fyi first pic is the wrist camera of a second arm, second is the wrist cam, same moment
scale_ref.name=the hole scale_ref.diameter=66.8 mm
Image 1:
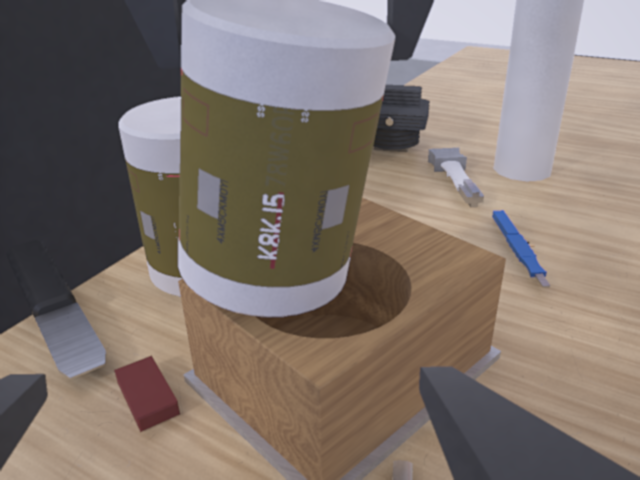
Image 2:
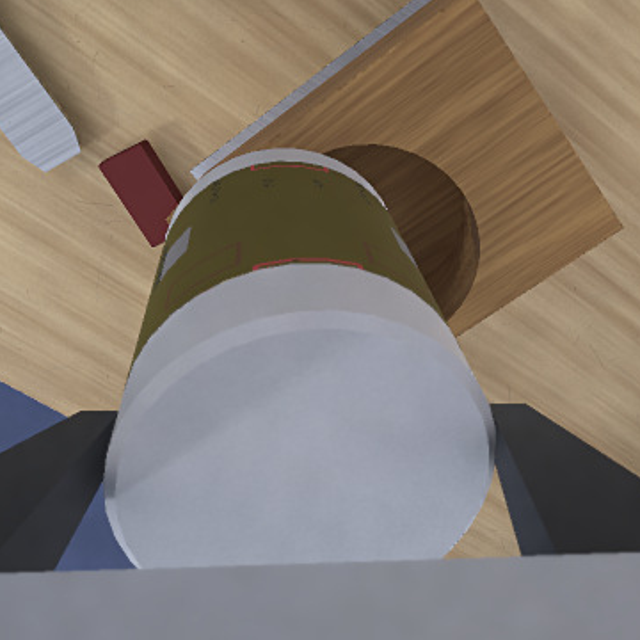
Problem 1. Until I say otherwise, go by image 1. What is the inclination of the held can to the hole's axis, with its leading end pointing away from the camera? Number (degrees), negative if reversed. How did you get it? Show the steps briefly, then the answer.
If it were straight, the held can would be seen about 57° from end-on
It's seen about 55° from end-on
Its back end leans 57 - 55 = 2° toward the camera, so its leading end points away from the camera
Answer: 2
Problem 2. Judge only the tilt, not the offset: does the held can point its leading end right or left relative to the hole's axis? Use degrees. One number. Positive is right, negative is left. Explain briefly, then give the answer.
Leading end at (263, 266)
50 mm back along its center line: (276, 147)
If it were straight, that would be at (253, 144)
The difference has a component of 23.3 px right
At about 2.92 px/mm, that's 23.3 / 2.92 = 8.0 mm
Its back end leans asin(8.0 / 50) = 9° that way, so its leading end points left
Answer: -9
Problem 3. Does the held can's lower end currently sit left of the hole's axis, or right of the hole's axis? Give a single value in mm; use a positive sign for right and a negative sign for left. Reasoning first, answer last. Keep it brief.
Leading end at (263, 266), hole at (326, 283)
Gap along the axis ≈ 8.5 mm
Pushed straight in, it lands at (265, 284)
Its miss has a component of 61.4 px left
Scale that way ≈ 2.53 px/mm
Offset = 61.4 / 2.53 = 24.3 mm
Answer: -24.3
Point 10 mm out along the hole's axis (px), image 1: (326, 261)
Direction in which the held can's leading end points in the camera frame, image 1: [-0.14, 0.84, 0.52]
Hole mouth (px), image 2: (369, 253)
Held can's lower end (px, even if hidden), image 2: (284, 256)
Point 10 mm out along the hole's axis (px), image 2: (369, 266)
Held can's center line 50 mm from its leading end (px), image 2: (295, 348)
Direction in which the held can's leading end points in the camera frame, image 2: [-0.21, -0.40, 0.89]
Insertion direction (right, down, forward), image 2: [-0.05, -0.37, 0.93]
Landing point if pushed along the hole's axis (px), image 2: (287, 245)
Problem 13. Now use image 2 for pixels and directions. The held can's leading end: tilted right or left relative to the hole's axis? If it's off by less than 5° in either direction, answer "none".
Left
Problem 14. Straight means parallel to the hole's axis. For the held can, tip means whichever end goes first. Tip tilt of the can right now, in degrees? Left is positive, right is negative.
+9°
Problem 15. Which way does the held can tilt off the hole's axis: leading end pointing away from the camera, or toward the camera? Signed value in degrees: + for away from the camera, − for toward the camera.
-1
